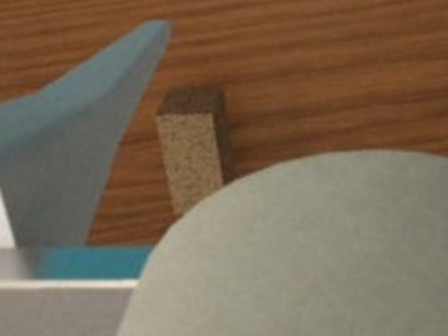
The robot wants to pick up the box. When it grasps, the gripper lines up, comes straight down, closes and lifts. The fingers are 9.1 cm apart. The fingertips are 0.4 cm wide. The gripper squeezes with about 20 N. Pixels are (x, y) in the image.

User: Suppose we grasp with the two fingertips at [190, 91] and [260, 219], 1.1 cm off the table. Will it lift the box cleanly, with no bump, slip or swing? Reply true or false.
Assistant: false
